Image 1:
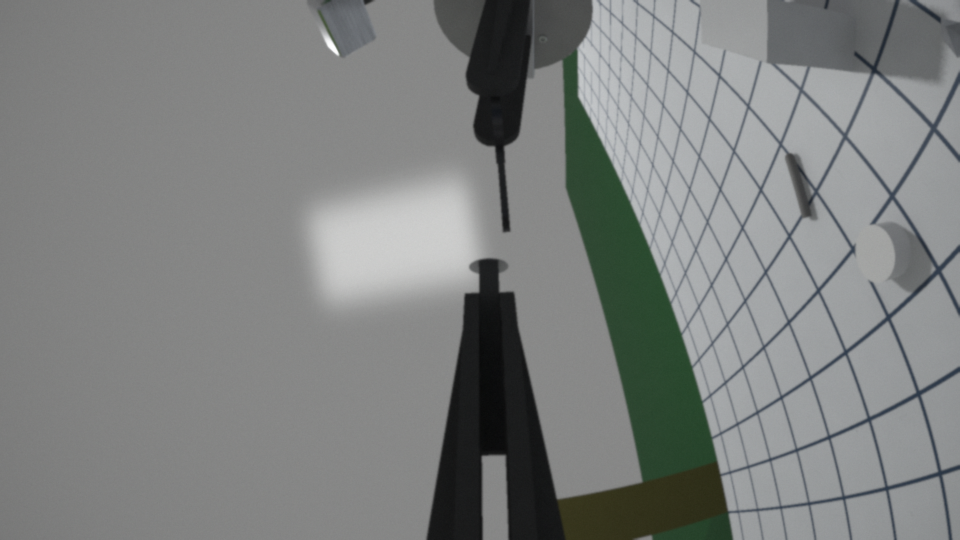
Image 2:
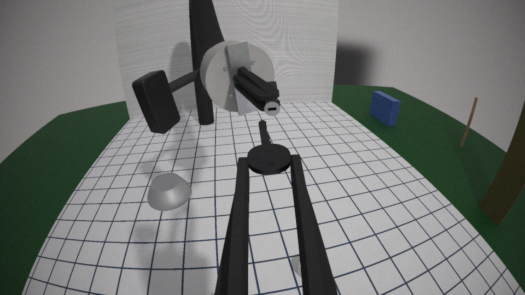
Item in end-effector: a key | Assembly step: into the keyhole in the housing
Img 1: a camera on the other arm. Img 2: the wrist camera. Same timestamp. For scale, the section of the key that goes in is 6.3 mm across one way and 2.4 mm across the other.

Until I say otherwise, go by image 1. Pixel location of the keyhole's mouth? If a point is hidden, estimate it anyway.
(488, 266)
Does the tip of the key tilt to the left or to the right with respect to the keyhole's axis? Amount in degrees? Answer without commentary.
1 deg right
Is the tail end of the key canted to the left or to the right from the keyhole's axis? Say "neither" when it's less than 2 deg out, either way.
neither
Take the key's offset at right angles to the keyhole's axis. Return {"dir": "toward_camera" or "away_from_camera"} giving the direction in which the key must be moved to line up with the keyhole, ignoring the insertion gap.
{"dir": "away_from_camera"}
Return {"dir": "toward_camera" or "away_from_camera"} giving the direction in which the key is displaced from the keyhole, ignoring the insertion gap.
{"dir": "toward_camera"}
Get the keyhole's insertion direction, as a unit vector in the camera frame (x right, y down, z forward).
[0.02, 0.92, -0.40]
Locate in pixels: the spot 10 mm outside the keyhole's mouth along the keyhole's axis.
(487, 238)
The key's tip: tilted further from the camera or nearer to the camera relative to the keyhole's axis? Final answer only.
Nearer
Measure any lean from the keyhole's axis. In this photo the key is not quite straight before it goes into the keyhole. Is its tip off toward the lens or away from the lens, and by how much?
Toward the lens, 5°
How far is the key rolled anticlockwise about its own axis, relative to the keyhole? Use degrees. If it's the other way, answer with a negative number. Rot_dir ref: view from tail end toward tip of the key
-3
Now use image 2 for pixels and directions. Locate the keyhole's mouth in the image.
(272, 109)
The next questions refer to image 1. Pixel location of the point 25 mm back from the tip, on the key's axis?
(501, 169)
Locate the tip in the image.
(506, 230)
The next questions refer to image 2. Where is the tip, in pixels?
(262, 121)
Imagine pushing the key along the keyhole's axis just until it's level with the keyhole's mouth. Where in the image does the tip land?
(262, 116)
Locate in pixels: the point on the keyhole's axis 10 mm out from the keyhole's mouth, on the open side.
(272, 114)
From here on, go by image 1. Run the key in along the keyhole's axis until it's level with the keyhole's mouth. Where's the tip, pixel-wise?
(507, 254)
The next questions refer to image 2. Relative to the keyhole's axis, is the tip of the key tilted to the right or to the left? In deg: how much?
5 deg left
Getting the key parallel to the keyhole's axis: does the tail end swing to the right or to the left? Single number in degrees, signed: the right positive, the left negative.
-5
